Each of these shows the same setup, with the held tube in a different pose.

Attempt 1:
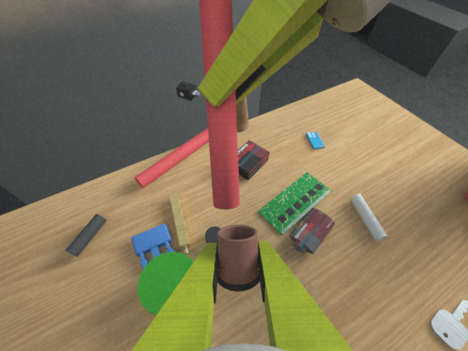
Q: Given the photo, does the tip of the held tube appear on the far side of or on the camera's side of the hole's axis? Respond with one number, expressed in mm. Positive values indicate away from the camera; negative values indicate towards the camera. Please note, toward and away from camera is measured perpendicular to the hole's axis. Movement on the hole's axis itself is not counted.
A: 21
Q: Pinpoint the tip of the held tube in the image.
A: (226, 204)
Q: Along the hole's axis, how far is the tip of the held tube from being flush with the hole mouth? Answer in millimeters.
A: 11 mm

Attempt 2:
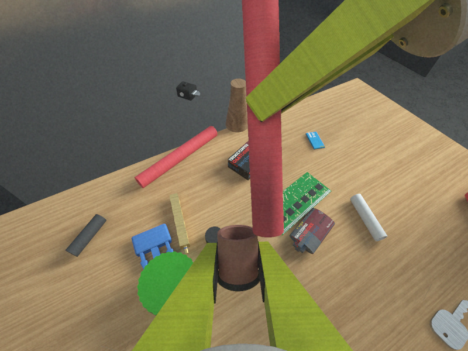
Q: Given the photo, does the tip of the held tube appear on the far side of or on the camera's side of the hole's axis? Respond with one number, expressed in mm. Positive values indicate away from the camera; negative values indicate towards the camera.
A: -4
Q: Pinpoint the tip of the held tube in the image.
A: (268, 230)
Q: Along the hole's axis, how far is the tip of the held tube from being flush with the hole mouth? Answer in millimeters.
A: 2 mm

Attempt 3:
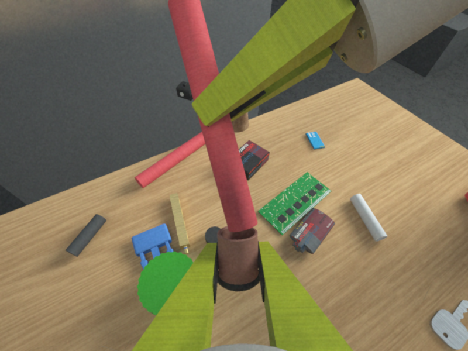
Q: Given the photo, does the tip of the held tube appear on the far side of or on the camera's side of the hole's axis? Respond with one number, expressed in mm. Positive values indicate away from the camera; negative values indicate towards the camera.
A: -2
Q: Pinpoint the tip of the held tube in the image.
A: (243, 226)
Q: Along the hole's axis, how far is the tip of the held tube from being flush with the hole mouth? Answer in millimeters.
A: 4 mm

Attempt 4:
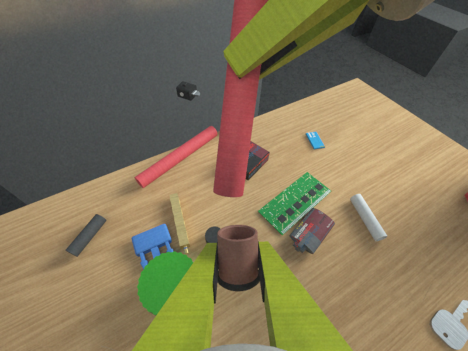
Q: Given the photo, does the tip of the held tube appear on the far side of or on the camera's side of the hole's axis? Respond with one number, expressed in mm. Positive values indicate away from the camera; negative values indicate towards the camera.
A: 1
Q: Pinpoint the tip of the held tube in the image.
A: (228, 192)
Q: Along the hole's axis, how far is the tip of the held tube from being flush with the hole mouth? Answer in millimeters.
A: 24 mm

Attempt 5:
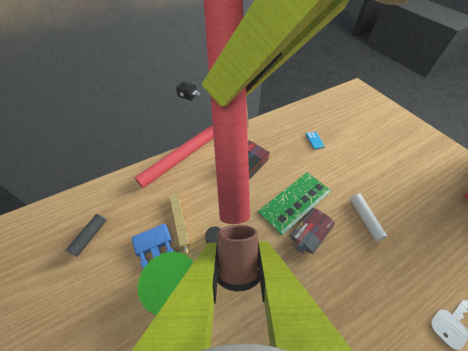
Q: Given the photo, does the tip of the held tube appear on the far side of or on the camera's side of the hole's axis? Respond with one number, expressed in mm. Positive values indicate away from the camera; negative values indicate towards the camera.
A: -2
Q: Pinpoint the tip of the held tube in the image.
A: (234, 216)
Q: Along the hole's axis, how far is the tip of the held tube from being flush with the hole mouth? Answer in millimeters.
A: 10 mm

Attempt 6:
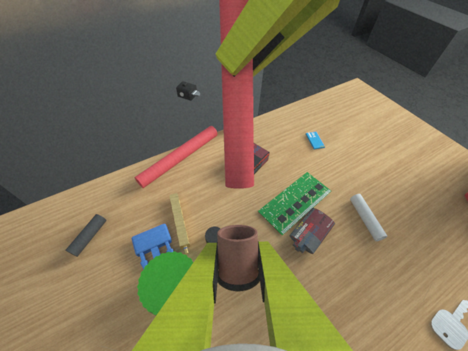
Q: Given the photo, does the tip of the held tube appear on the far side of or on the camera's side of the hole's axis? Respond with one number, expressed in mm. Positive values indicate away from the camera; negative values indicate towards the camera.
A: 9
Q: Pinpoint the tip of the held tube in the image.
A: (239, 185)
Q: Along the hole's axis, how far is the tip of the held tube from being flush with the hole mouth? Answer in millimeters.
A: 26 mm

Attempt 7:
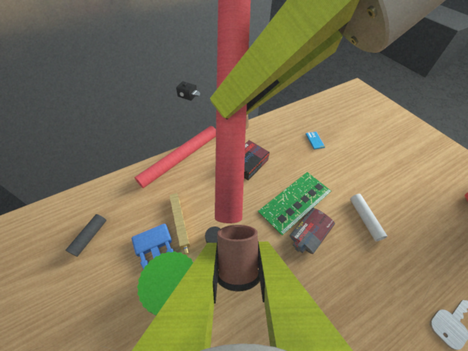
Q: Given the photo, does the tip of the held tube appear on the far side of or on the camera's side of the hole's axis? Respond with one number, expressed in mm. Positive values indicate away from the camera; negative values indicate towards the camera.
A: 12
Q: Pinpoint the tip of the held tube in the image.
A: (228, 218)
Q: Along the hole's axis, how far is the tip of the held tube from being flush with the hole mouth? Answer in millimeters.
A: 4 mm

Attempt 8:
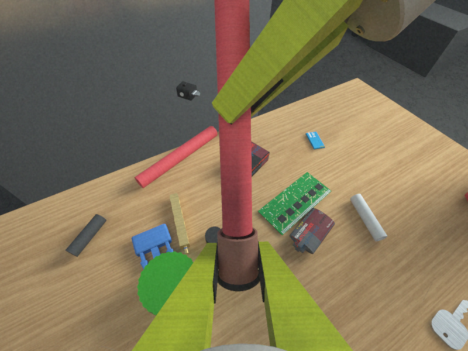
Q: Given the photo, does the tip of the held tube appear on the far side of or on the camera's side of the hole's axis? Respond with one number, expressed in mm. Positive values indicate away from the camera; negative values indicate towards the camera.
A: 0
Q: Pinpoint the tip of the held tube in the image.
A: (237, 230)
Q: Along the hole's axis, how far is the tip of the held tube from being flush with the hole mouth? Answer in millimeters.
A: 1 mm
